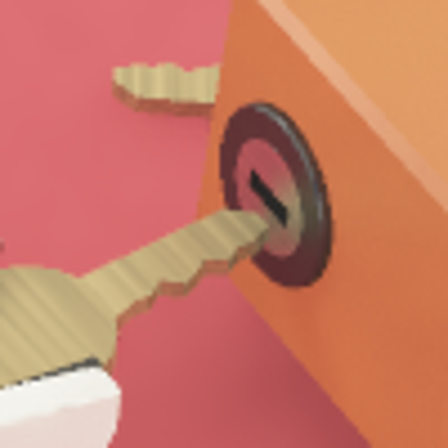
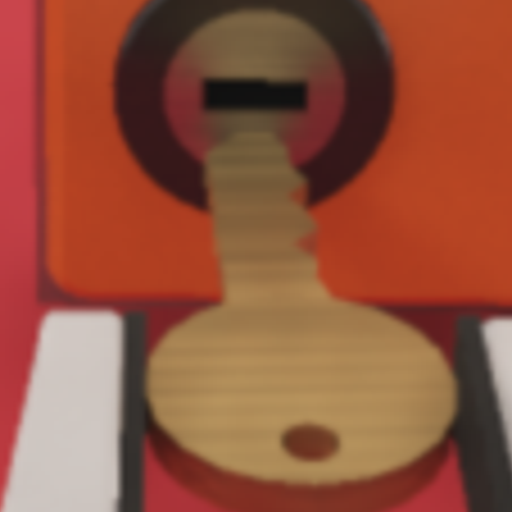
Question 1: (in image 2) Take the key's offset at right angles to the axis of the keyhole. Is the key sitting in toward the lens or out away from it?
out
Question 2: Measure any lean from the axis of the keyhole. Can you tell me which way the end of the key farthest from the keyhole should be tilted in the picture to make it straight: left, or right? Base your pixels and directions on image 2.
Left
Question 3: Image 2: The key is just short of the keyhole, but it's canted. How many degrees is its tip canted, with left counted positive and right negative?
+3.0°
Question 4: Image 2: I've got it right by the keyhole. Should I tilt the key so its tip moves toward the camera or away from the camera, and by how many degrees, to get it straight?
Tip away from the camera, 6.2°
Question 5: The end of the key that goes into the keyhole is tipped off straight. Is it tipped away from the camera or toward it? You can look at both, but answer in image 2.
toward
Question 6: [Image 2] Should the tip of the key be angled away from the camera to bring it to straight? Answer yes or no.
yes
